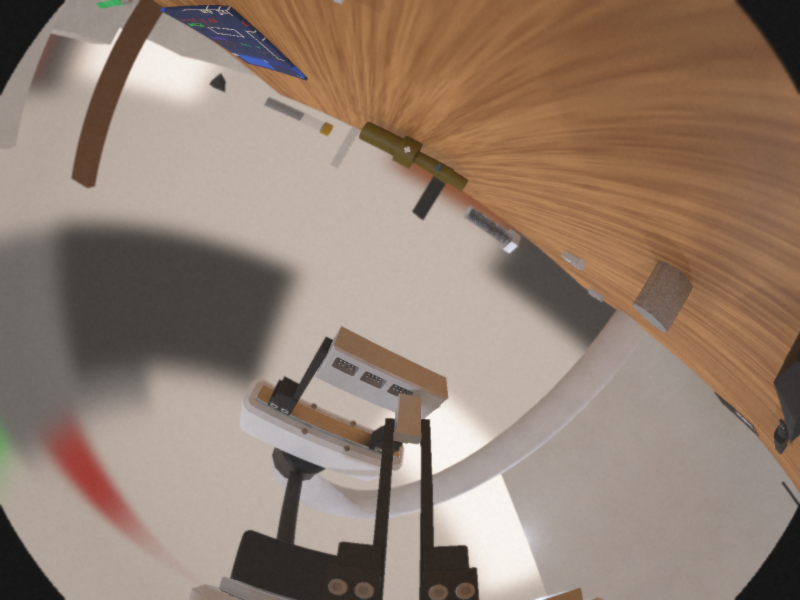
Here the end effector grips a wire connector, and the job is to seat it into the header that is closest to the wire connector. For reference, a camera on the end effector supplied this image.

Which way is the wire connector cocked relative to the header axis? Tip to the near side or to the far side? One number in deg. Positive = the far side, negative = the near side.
1
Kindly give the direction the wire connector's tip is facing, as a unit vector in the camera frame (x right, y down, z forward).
[0.04, -0.48, 0.87]
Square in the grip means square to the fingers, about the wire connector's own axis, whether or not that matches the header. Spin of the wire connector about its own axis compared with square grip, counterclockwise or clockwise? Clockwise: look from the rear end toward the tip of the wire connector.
clockwise
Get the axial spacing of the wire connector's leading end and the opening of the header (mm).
2.0 mm
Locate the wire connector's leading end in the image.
(408,399)
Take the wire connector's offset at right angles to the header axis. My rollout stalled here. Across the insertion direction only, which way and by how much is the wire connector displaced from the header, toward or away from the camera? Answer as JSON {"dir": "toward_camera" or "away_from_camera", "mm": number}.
{"dir": "away_from_camera", "mm": 2.6}
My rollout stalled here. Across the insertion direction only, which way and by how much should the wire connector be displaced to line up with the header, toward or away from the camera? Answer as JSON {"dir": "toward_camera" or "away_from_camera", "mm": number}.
{"dir": "toward_camera", "mm": 2.6}
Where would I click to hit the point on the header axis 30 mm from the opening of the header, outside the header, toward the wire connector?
(396,444)
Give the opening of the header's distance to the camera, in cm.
13.8 cm
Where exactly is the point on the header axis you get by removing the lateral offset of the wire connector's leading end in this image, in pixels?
(399,395)
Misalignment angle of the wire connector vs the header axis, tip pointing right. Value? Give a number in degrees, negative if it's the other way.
0
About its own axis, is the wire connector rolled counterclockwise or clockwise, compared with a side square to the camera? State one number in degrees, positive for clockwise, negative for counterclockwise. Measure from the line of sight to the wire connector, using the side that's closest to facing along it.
16
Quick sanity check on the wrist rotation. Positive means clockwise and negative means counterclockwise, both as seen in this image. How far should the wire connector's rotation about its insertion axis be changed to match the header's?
16°
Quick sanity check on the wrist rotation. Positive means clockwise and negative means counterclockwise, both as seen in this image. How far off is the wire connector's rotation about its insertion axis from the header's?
-16°
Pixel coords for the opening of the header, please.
(400,392)
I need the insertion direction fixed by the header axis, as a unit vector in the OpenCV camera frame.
[0.05, -0.49, 0.87]
